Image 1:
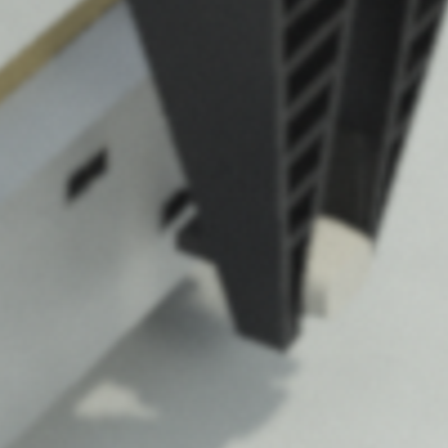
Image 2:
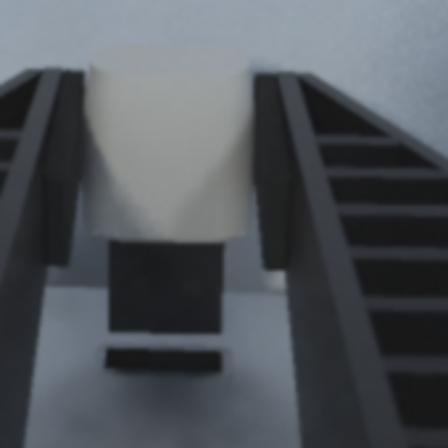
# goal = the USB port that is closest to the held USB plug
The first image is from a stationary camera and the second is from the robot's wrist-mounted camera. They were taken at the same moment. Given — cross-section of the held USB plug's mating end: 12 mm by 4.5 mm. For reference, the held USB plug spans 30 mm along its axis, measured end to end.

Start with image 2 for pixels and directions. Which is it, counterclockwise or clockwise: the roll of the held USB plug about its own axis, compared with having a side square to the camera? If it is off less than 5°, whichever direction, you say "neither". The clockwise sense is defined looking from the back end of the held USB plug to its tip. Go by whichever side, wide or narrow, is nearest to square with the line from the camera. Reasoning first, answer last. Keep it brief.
Across its tip, its midline runs from [108, 324] to [221, 326]
Square to the camera, that would run from [108, 324] to [221, 326]
So it's rolled about 0°
Answer: neither

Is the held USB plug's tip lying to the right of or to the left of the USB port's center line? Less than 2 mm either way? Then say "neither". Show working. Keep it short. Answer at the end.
Tip at [164, 325], USB port at [163, 360]
Gap along the axis ≈ 2.4 mm
Pushed straight in, it lands at [164, 345]
Its miss has a component of 0.7 px right
Scale that way ≈ 9.48 px/mm
Offset = 0.7 / 9.48 = 0.1 mm
Answer: neither

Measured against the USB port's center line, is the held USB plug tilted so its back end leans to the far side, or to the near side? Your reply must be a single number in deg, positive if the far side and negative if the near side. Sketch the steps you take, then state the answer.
If it were straight, the held USB plug would be seen about 63° from end-on
It's seen about 63° from end-on
Its back end leans 63 - 63 = 0°
Answer: 0

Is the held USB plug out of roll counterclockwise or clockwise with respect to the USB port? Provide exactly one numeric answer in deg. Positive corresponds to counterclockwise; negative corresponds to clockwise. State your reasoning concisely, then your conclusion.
Across its tip, its midline runs from [108, 324] to [221, 326]
Matched to the USB port, that would run from [108, 323] to [221, 327]
So it's rolled about 2° counterclockwise
Answer: 2

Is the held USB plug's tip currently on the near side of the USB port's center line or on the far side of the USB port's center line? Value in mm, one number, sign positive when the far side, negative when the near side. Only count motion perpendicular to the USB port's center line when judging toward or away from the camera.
3.4
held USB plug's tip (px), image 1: [193, 222]
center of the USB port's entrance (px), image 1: [181, 201]
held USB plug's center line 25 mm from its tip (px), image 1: [324, 270]
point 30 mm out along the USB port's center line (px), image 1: [339, 259]
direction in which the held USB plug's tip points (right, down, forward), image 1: [-0.87, -0.35, 0.35]
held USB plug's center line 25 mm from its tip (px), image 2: [168, 103]
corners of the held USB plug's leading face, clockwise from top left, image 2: [109, 314], [221, 316], [222, 336], [107, 334]
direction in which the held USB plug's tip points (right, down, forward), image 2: [-0.01, 0.92, 0.38]
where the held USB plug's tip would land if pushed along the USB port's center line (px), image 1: [181, 218]

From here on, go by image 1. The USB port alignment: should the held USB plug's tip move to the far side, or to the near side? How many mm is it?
near side, 2.1 mm

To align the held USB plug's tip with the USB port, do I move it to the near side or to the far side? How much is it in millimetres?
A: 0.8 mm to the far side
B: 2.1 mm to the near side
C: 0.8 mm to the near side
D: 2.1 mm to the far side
B
